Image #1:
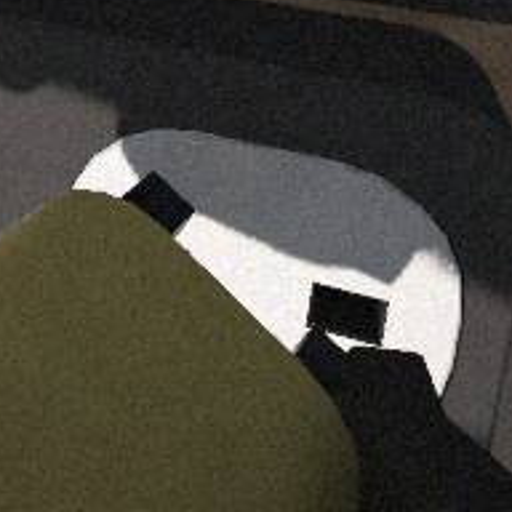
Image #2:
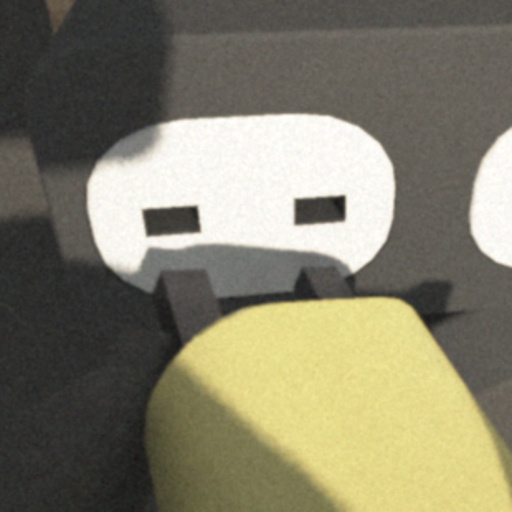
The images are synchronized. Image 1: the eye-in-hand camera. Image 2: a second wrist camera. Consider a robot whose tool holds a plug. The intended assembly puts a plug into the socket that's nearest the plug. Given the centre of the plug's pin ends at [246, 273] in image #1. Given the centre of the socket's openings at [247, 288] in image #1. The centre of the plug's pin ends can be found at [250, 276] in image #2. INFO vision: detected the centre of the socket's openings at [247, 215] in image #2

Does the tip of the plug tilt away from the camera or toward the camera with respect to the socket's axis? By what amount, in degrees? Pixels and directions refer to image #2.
away, 3 degrees

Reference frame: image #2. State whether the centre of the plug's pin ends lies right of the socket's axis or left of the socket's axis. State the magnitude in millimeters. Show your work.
Tip at [250, 276], socket at [247, 215]
Gap along the axis ≈ 6.1 mm
Pushed straight in, it lands at [251, 244]
Its miss has a component of 4.8 px right
Scale that way ≈ 6.63 px/mm
Offset = 4.8 / 6.63 = 0.7 mm
So: right, 0.7 mm

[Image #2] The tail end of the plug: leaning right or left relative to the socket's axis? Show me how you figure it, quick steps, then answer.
Tip at [250, 276]
30 mm back along its center line: [337, 472]
If it were straight, that would be at [244, 506]
The difference has a component of 92.8 px right
At about 9.36 px/mm, that's 92.8 / 9.36 = 9.9 mm
Its tail end leans asin(9.9 / 30) = 19° that way, so its tip points left
So: right

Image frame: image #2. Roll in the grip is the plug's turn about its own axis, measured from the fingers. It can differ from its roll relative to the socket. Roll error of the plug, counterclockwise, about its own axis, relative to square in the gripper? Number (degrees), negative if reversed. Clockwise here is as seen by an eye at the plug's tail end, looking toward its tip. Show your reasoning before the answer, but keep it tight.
Across its tip, its midline runs from [155, 279] to [329, 273]
Square in the fingers, that would run from [151, 311] to [337, 245]
So it's rolled about 23° clockwise
So: -23

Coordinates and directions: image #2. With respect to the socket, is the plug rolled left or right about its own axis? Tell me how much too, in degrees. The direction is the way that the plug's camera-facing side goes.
right, 24 degrees

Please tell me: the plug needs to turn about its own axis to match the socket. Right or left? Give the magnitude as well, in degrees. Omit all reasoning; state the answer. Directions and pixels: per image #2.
left, 24 degrees

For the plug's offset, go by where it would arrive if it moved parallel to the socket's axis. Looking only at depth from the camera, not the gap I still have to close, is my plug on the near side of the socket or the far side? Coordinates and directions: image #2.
It's on the far side.

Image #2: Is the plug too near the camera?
No
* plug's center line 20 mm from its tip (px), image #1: [153, 387]
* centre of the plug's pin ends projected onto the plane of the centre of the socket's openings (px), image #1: [250, 241]

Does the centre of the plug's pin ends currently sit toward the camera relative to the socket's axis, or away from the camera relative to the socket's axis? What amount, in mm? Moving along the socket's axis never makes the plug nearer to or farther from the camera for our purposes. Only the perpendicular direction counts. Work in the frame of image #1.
toward, 6.1 mm

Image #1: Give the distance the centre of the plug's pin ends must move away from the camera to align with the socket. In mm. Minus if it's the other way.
6.1

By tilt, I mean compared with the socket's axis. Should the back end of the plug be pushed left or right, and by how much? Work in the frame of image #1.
Right, 19°

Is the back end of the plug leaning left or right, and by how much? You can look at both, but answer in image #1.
Left, 19°
